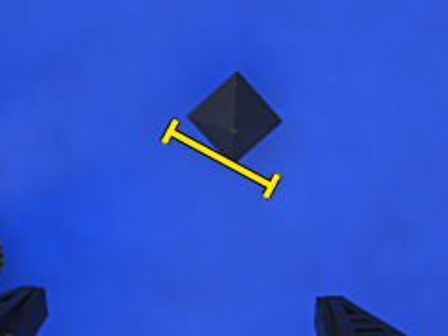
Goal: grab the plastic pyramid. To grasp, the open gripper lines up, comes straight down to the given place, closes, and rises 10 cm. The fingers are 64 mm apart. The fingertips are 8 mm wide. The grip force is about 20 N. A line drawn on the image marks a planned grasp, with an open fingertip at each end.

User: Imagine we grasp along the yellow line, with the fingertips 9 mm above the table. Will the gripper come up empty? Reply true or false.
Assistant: true
